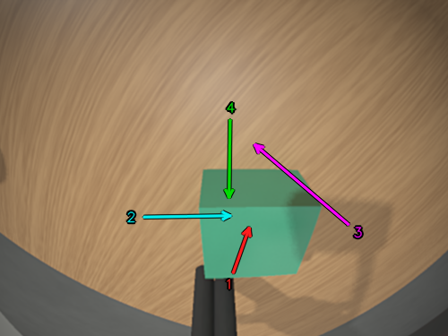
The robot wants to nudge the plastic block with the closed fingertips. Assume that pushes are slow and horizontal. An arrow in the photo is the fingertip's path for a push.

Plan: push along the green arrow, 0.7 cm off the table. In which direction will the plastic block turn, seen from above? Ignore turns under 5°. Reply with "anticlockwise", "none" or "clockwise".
anticlockwise
